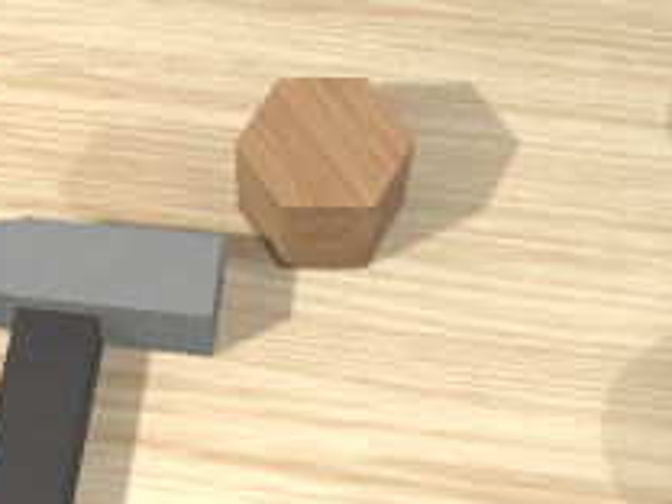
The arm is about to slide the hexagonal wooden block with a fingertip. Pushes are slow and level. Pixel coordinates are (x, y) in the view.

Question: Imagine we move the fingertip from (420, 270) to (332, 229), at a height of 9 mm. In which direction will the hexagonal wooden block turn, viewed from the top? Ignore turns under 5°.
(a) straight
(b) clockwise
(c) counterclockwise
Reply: b
